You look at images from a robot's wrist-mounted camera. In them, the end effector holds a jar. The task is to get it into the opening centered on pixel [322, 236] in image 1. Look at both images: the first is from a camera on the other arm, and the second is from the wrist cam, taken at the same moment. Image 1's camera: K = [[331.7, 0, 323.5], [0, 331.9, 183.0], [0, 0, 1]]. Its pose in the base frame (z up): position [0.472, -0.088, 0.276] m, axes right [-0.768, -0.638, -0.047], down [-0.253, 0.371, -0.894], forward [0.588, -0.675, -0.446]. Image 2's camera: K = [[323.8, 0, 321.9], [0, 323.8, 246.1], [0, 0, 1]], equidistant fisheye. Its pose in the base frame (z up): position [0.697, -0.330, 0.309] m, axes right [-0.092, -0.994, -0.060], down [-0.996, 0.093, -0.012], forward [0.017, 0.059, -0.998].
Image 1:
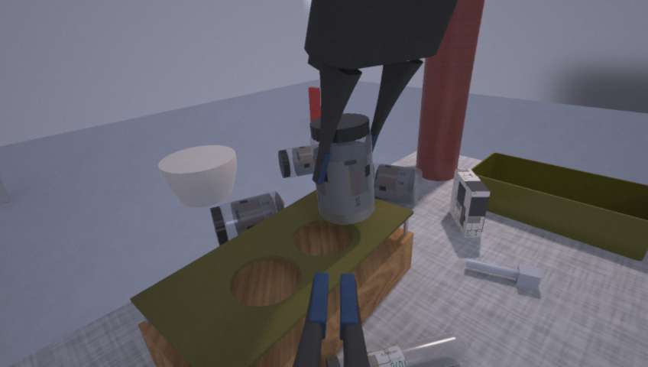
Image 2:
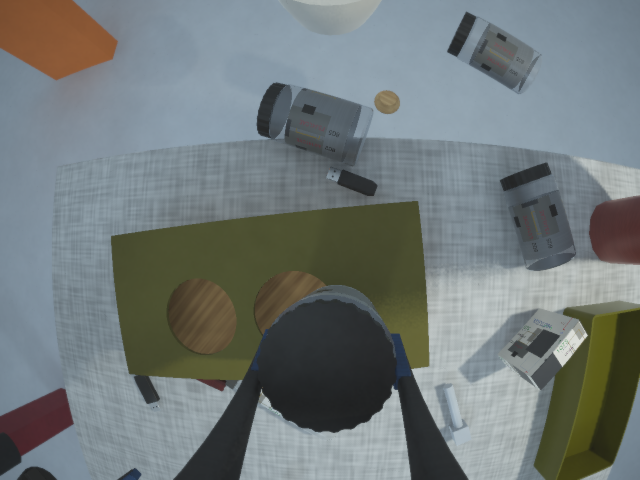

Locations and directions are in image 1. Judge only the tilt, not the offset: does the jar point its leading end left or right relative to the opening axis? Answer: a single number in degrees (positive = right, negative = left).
3

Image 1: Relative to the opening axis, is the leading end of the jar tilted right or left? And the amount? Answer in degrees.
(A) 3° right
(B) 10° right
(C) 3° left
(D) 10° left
A

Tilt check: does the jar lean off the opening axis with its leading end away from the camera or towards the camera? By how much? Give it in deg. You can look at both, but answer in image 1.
Towards, 1°

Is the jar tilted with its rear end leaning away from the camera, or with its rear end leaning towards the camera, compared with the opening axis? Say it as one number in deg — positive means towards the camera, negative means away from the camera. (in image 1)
-1

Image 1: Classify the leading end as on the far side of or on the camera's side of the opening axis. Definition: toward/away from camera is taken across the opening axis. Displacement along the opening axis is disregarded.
Far side

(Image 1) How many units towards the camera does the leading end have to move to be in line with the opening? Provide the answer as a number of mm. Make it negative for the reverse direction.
17.9

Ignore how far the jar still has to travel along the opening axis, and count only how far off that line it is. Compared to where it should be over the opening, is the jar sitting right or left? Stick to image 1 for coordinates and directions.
right

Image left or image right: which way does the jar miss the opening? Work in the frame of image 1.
Image right
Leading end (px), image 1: (346, 210)
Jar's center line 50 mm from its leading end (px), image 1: (343, 165)
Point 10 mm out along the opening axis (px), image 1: (322, 228)
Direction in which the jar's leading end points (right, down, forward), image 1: [0.10, 0.90, 0.43]
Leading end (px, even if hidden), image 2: (336, 327)
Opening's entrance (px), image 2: (294, 313)
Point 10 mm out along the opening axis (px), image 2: (292, 315)
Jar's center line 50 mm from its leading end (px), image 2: (332, 344)
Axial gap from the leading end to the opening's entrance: 18.2 mm
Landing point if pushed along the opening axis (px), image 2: (336, 321)
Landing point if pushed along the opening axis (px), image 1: (347, 225)

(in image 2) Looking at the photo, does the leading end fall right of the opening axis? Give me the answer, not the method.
Yes

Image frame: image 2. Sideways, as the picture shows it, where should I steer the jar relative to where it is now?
Further left
